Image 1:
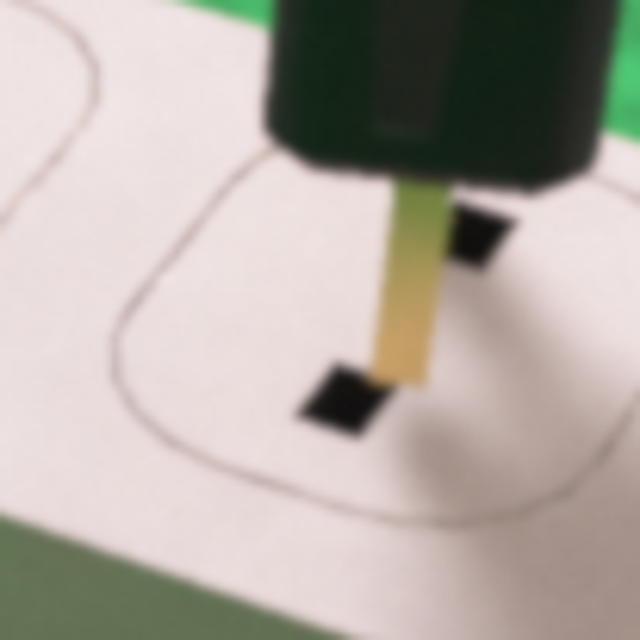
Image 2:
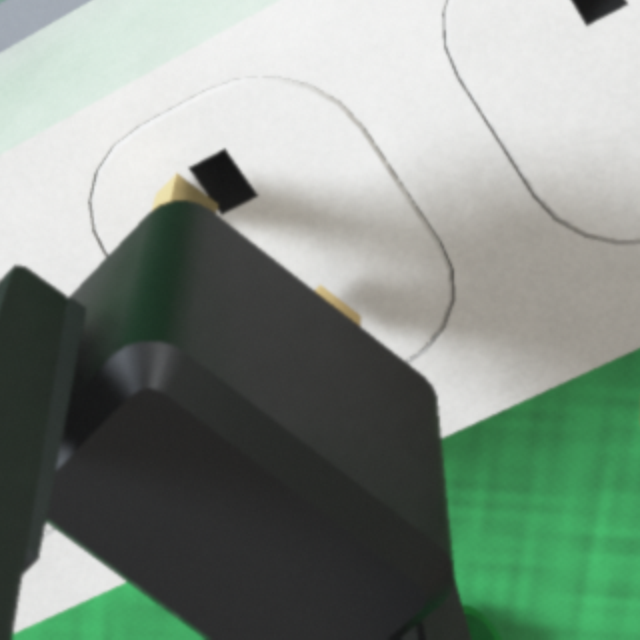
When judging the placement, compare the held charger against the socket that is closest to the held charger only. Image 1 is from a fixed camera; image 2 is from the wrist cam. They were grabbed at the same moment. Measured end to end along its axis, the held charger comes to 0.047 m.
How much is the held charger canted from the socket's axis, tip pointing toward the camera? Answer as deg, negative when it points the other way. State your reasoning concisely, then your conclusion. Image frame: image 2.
Tip at (259, 253)
30 mm back along its center line: (241, 420)
If it were straight, that would be at (253, 429)
The difference has a component of 8.3 px toward the camera
At about 8.3 px/mm, that's 8.3 / 8.3 = 1.0 mm
Its back end leans asin(1.0 / 30) = 2° that way, so its tip points away from the camera
Final answer: -2
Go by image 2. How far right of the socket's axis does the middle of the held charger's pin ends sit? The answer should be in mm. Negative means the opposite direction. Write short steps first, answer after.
Tip at (259, 253), socket at (272, 251)
Gap along the axis ≈ 2.2 mm
Pushed straight in, it lands at (259, 242)
Its miss has a component of 13.2 px left
Scale that way ≈ 8.36 px/mm
Offset = 13.2 / 8.36 = 1.6 mm
Final answer: -1.6
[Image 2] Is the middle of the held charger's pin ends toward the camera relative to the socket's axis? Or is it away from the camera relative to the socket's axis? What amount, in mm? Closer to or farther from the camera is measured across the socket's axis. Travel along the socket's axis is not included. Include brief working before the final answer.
Image 2: tip at (259, 253), socket at (272, 251)
Image 1: tip at (413, 275), socket at (409, 316)
Let g be the gap along the axis, d the offset away from image 2's camera, and s the offset to the right in image 2
s ≈ -1.6 mm
In image 2 it looks 0.3 mm out along the axis: 0.56 g + 0.83 d + 0.01 s = 0.3
In image 1 it looks 2.9 mm out along the axis: 0.79 g - 0.38 d - 0.48 s = 2.9
Solving: g = 2.2 mm, d = -1.1 mm
Final answer: Toward, 1.1 mm
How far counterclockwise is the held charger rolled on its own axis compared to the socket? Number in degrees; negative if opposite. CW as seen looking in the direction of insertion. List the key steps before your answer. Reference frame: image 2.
Across its tip, its midline runs from (166, 181) to (349, 324)
Matched to the socket, that would run from (195, 159) to (320, 343)
So it's rolled about 18° counterclockwise
Final answer: 18
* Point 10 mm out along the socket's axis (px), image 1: (424, 203)
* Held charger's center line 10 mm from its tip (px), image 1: (428, 158)
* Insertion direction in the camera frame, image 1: [0.02, 0.75, 0.66]
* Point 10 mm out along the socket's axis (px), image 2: (271, 302)
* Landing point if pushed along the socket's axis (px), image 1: (409, 299)
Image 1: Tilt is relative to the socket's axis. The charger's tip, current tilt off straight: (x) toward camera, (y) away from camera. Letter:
x
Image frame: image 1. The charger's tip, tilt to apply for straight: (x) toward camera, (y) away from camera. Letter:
y
